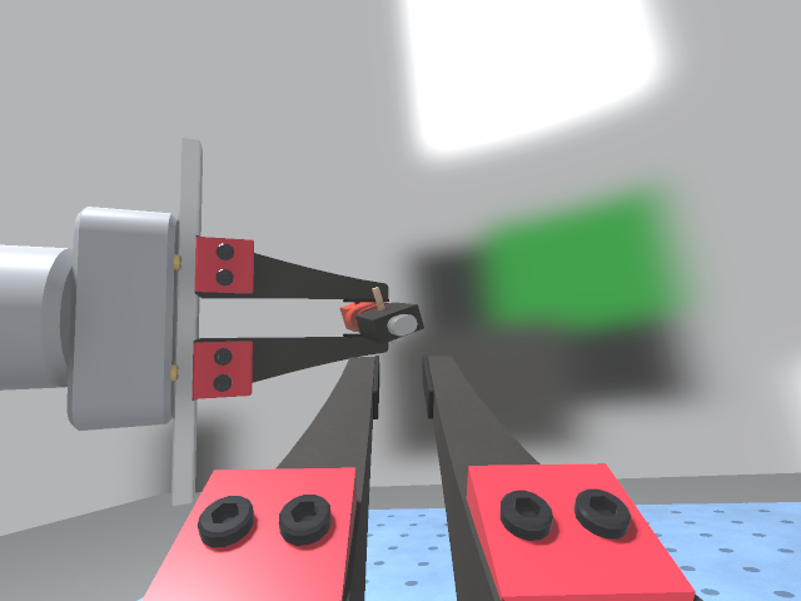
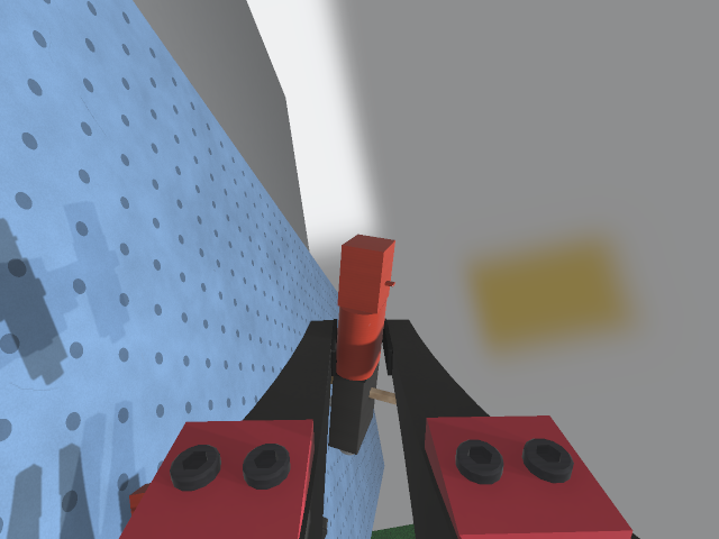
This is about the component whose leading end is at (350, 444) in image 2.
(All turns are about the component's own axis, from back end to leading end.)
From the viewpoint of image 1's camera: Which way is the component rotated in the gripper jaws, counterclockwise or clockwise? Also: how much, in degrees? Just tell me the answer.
Counterclockwise, 19°
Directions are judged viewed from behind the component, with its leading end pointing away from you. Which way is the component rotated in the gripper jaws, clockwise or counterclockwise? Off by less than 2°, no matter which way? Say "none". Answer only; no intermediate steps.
Clockwise
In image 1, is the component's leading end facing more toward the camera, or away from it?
Toward
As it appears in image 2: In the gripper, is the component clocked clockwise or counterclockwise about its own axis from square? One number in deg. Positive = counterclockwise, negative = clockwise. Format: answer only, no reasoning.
-19
